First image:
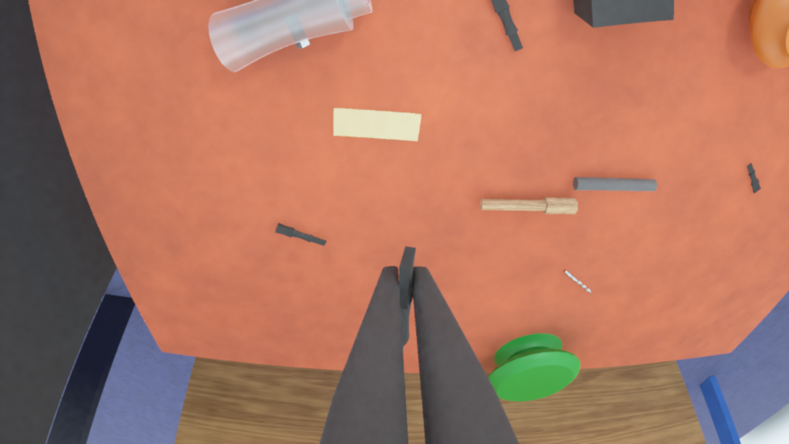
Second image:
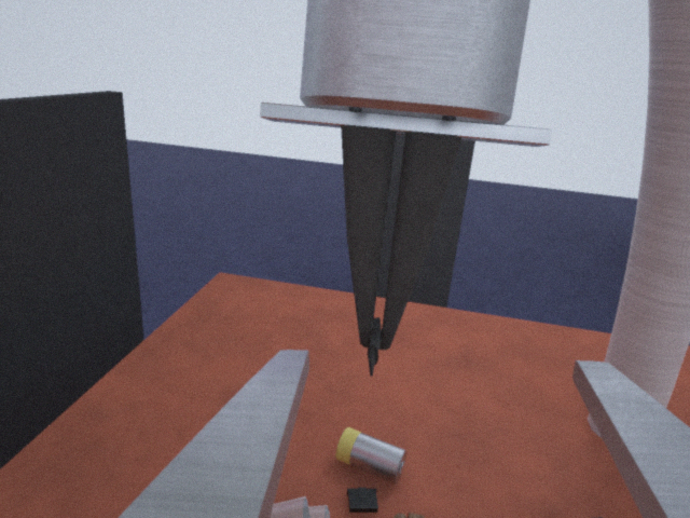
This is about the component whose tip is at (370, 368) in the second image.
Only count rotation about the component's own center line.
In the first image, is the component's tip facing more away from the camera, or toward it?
Away
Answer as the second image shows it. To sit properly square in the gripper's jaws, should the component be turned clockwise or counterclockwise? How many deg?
Clockwise, 12.2°
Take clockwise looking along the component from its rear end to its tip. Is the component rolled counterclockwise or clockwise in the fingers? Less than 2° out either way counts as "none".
Clockwise
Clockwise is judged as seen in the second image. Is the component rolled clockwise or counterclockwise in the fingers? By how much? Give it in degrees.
Counterclockwise, 12.2°
